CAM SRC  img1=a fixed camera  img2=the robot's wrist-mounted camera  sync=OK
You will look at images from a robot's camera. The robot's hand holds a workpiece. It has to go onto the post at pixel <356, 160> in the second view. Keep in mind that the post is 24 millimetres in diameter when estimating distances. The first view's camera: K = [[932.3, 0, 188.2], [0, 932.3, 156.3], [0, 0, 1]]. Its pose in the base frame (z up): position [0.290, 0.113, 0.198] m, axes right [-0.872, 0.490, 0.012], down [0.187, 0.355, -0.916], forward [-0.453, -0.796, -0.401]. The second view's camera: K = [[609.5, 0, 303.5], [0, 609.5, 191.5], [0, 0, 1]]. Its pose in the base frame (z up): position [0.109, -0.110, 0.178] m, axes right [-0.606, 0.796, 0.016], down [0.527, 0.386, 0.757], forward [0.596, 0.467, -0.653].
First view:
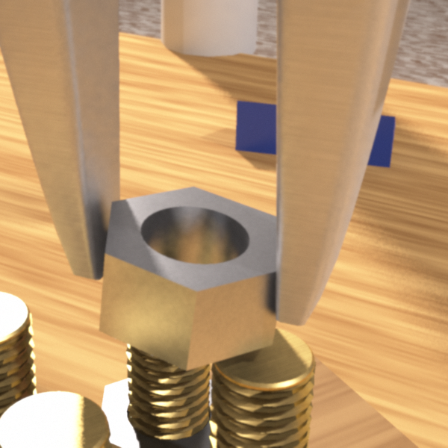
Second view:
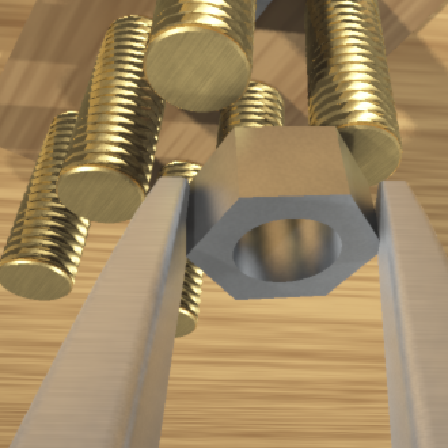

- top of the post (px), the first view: (263, 353)
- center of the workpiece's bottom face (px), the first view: (185, 309)
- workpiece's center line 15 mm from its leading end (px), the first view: (192, 254)
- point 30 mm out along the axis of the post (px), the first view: (270, 237)
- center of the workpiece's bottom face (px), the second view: (279, 183)
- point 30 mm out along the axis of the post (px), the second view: (366, 259)
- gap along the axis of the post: 7.1 mm
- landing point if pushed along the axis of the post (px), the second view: (279, 162)
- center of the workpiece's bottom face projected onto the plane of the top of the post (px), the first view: (185, 334)
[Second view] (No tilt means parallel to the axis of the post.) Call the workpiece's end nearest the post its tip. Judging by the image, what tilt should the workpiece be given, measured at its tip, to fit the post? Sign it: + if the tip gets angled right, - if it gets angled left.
6°
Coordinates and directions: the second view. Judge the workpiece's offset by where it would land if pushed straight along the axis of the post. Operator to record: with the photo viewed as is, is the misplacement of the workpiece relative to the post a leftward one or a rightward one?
Leftward
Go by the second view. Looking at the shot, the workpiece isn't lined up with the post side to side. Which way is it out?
Left
